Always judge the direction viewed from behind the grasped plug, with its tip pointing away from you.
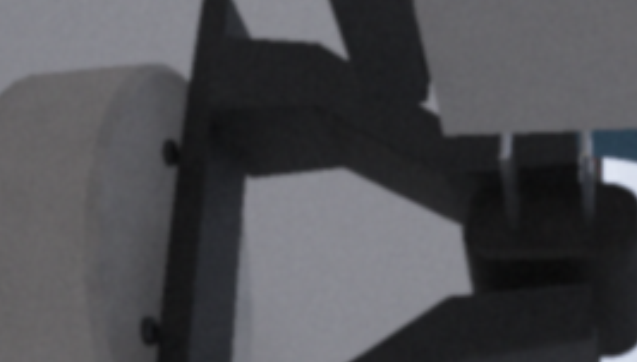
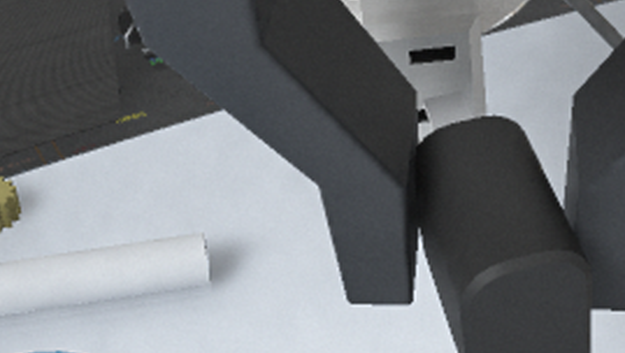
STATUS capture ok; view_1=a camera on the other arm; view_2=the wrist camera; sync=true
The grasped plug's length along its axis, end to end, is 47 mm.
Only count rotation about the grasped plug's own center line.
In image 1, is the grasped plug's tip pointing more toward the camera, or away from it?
toward

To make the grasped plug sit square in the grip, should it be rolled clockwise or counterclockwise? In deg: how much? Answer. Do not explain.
clockwise, 5 deg

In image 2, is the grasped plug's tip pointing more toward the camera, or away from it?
away

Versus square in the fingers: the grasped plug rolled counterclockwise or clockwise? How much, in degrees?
counterclockwise, 5 deg
